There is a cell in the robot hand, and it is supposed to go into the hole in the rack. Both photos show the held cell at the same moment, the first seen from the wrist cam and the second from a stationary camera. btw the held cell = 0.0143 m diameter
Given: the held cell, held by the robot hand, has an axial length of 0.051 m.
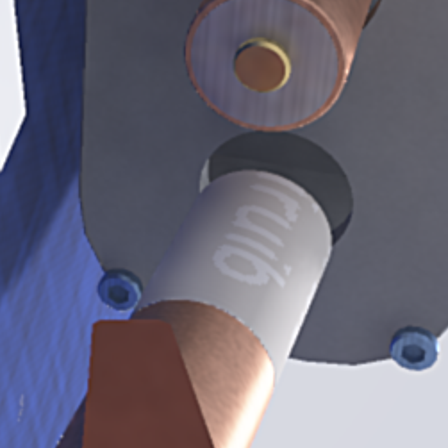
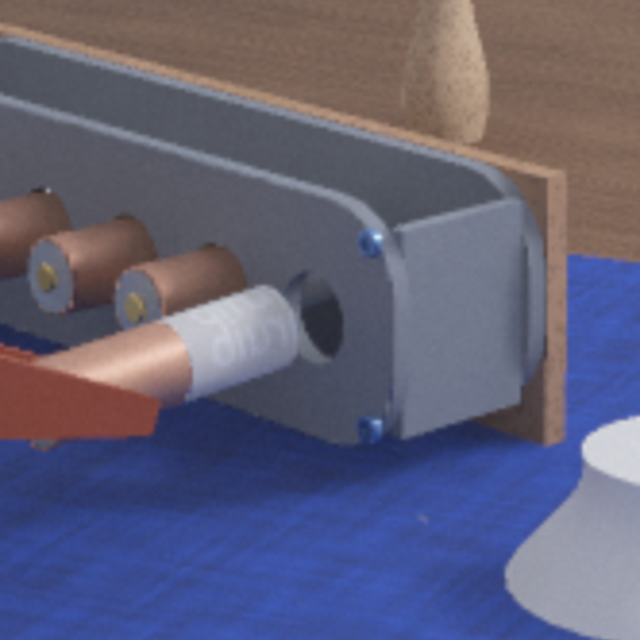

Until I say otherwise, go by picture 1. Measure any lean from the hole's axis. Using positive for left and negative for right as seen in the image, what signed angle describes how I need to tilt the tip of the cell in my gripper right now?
4°
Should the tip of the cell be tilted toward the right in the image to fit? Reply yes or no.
no
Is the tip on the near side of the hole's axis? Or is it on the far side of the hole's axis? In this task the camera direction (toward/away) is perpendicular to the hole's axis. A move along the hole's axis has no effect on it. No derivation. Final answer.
near side
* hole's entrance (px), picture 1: (275, 197)
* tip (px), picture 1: (260, 231)
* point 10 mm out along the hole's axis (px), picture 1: (256, 249)
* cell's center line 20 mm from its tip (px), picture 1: (204, 345)
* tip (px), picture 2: (273, 326)
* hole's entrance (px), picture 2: (312, 317)
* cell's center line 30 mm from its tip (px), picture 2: (133, 374)
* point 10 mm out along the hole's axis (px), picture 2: (268, 329)
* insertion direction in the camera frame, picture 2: [0.70, -0.07, 0.71]
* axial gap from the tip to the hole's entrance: 8 mm
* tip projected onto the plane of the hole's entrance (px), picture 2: (309, 316)
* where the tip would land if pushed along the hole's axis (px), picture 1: (275, 189)
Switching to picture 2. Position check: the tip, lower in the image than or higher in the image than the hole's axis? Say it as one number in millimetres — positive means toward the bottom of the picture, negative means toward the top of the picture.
0
